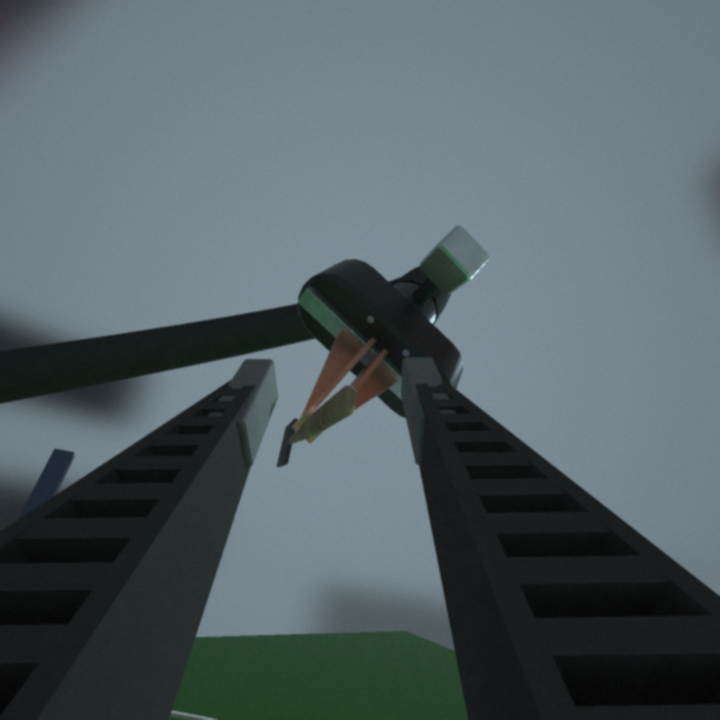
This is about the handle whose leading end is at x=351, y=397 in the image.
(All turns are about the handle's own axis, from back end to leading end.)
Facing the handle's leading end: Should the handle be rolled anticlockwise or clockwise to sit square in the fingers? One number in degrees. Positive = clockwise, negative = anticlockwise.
+30

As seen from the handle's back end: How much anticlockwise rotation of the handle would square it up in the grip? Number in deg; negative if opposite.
+30

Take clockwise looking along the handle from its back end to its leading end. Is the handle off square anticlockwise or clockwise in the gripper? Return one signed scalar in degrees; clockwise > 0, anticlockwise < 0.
+30

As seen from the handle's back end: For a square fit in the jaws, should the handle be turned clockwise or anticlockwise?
anticlockwise
